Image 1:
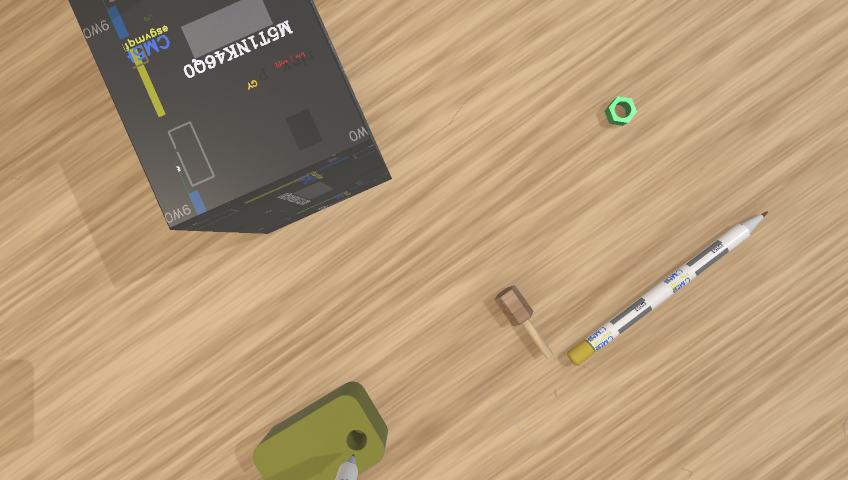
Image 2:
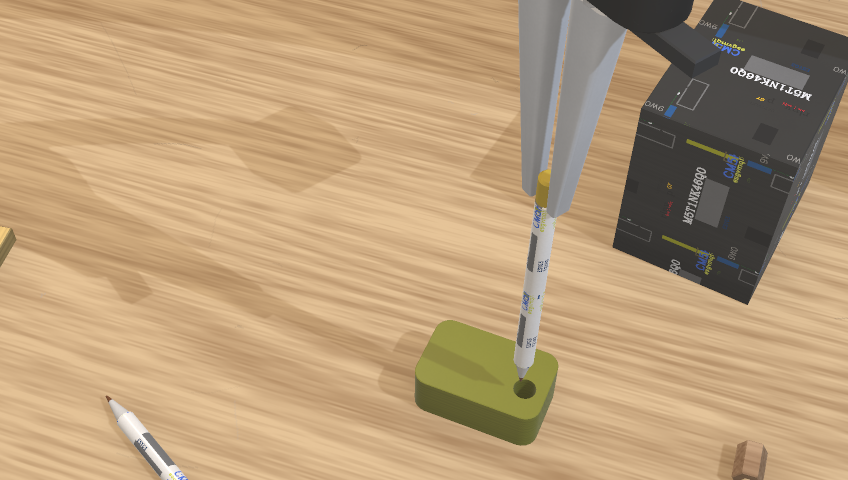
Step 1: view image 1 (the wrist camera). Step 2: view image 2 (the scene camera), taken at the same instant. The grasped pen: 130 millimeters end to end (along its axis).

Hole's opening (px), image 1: [356, 440]
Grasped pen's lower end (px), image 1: [353, 454]
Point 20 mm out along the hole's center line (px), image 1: [350, 459]
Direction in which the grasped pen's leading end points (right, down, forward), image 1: [-0.01, 0.00, 1.00]
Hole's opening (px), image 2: [524, 389]
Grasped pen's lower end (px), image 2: [520, 380]
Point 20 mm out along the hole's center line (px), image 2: [528, 363]
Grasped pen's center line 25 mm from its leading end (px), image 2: [525, 348]
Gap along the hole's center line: 9.1 mm
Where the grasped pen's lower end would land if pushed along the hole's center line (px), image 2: [519, 392]
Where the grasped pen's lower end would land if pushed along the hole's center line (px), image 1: [356, 446]
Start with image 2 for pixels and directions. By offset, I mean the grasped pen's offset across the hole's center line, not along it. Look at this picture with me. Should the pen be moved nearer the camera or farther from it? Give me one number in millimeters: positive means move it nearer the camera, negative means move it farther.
-2.0 mm
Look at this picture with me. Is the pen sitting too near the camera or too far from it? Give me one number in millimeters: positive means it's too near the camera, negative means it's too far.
+2.0 mm
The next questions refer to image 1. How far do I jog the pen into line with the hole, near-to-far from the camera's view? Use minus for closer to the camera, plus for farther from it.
-2.9 mm
